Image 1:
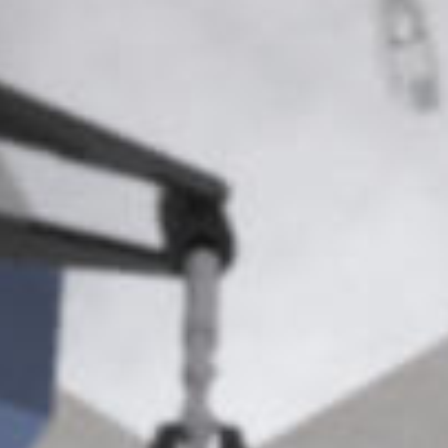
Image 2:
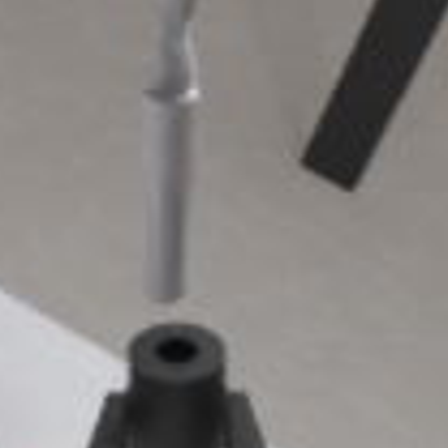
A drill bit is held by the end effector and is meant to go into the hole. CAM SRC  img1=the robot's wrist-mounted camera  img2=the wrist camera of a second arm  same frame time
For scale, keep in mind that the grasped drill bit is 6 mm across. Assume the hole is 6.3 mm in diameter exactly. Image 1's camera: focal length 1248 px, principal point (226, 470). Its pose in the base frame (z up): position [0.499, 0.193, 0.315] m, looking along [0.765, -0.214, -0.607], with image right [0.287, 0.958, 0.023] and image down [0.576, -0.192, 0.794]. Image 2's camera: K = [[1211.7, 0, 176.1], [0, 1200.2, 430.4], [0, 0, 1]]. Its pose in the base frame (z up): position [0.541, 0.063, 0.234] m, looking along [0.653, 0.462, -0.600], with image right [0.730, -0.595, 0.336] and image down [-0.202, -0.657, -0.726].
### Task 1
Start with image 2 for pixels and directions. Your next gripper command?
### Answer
Swing the drill bit's rear end 7 degrees further from the camera, pivoting on its leading end. Move the drill bit 2 mm to the right and 2 mm further from the camera. Then push it straight in.
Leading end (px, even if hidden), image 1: (202, 265)
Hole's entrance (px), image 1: (201, 251)
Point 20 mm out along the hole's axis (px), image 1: (215, 298)
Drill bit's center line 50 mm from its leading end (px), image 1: (199, 408)
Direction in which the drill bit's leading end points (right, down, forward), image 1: [-0.01, -0.55, 0.84]
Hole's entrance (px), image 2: (176, 350)
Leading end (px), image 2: (164, 292)
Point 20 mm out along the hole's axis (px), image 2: (176, 225)
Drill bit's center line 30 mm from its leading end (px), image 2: (170, 90)
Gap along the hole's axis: 11 mm
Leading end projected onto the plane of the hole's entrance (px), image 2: (164, 359)
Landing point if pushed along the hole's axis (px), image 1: (195, 240)
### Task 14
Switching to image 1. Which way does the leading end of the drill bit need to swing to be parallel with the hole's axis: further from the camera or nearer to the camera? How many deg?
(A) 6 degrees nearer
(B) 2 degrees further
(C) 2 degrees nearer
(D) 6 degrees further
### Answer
C
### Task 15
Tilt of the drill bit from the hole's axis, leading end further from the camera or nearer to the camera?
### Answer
Further
